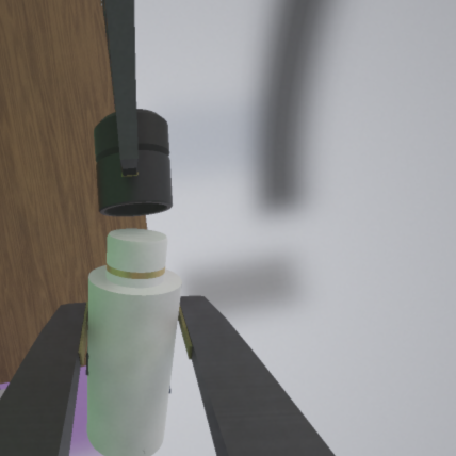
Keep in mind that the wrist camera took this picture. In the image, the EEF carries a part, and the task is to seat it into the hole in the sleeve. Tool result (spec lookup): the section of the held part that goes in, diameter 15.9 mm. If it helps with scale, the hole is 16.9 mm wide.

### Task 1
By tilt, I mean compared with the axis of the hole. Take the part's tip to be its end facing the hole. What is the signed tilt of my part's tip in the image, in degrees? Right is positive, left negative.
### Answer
7°
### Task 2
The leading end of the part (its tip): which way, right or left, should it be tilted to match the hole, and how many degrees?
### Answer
Left, 7°
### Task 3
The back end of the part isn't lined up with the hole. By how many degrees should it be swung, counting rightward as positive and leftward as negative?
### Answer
+7°
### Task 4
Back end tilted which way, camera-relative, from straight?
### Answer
Away from the camera.
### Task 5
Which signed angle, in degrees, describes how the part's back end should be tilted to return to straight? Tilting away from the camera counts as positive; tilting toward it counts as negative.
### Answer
-20°
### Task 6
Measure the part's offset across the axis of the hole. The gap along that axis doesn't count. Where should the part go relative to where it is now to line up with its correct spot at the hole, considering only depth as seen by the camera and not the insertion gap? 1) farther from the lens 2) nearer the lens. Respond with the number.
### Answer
1
